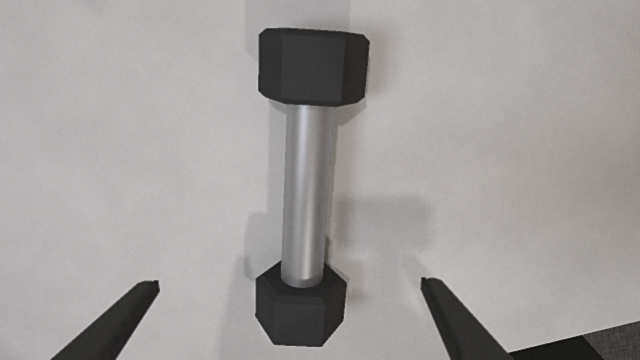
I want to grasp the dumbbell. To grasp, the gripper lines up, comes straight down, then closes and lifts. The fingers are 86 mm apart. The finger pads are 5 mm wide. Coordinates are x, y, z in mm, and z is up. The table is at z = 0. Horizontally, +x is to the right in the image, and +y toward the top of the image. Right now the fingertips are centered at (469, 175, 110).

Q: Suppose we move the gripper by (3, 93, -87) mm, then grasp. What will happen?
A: The fingers miss it, and close on air.

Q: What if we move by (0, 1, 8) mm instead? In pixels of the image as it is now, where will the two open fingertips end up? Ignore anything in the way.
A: (149, 296) and (427, 293)

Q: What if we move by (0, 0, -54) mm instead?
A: (203, 219) and (391, 217)

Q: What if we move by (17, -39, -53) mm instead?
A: (244, 294) and (421, 292)

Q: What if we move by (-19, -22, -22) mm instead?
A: (140, 301) and (356, 298)

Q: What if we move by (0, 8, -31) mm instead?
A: (186, 224) and (403, 222)

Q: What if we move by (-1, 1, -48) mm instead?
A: (197, 222) and (392, 220)

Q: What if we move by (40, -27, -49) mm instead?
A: (290, 275) and (474, 273)
